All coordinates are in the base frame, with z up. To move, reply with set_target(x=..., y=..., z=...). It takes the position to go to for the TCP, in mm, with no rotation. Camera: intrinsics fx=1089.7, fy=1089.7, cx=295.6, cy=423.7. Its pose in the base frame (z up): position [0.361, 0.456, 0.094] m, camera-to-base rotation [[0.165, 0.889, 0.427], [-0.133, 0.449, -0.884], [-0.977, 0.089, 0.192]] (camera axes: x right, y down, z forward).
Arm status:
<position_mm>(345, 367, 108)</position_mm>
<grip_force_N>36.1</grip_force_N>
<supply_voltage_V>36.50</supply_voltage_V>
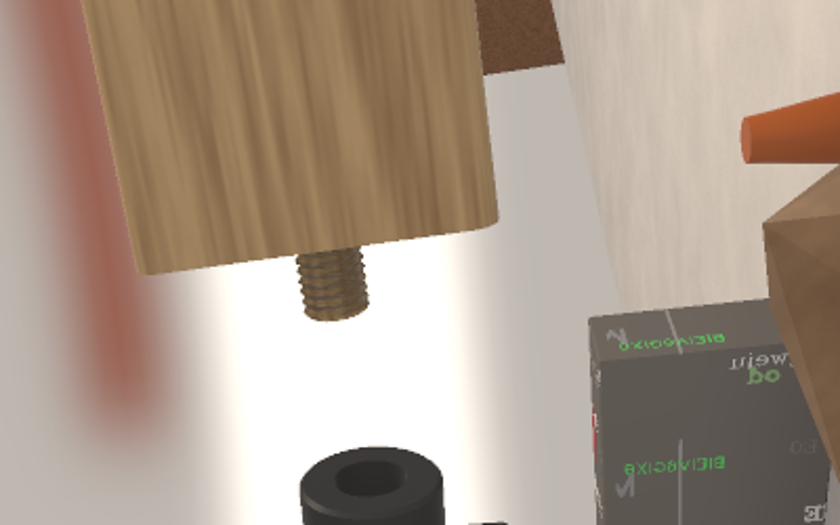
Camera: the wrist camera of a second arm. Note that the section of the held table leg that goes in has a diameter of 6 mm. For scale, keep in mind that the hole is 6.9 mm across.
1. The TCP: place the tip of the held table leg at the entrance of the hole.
set_target(x=362, y=368, z=107)
